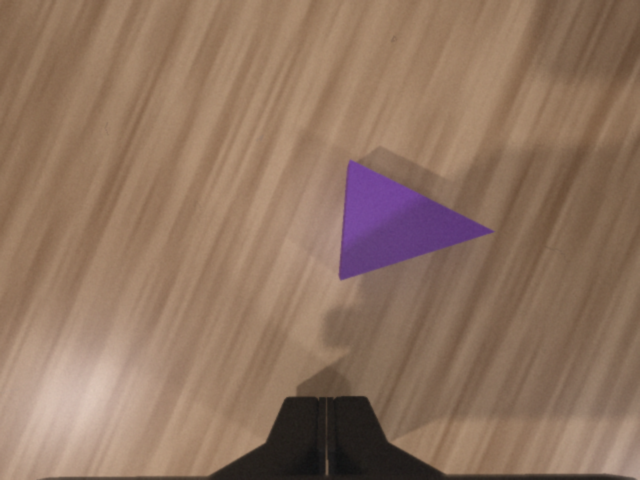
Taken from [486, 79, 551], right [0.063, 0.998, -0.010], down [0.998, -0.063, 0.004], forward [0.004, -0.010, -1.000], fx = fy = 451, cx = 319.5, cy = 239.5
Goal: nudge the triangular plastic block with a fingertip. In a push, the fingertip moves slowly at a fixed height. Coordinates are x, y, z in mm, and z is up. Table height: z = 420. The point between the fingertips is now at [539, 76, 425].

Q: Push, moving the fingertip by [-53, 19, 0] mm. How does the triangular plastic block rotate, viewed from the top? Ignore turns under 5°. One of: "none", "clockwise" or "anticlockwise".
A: clockwise
